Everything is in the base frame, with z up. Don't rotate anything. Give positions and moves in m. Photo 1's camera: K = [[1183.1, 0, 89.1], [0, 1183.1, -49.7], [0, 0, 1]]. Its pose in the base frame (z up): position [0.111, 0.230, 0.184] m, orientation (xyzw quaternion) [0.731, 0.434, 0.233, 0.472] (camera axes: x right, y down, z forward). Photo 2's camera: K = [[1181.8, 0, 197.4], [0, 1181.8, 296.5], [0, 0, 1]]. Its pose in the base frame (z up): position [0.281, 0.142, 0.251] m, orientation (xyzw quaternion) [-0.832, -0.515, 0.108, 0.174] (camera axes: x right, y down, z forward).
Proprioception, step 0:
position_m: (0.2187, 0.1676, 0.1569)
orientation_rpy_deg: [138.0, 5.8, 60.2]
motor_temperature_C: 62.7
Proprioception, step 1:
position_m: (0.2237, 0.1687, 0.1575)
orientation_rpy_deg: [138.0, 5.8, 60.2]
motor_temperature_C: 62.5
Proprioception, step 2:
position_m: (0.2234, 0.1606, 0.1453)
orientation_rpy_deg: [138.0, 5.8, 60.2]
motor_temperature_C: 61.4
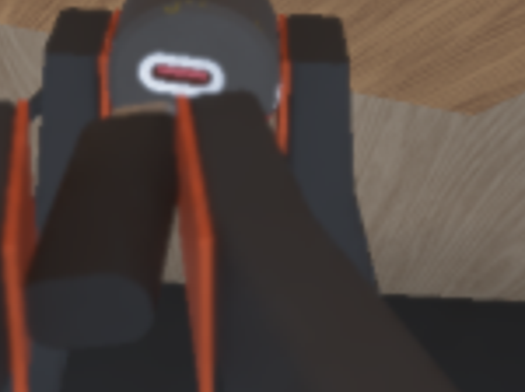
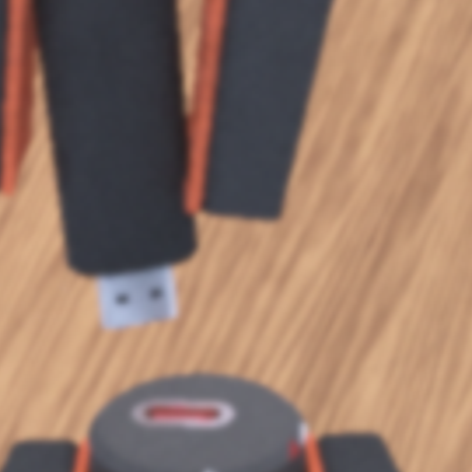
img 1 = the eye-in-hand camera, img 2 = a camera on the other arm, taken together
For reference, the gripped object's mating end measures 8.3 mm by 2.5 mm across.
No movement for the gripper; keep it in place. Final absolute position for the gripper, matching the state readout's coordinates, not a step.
(0.2234, 0.1606, 0.1453)
